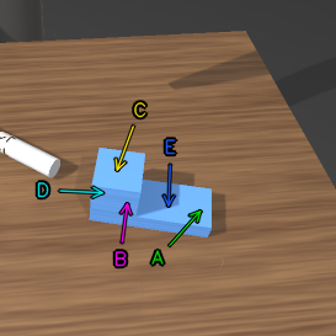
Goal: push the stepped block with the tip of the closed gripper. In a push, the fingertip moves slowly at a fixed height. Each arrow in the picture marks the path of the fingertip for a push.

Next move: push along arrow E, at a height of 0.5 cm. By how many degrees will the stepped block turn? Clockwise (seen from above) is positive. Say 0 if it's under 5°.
29
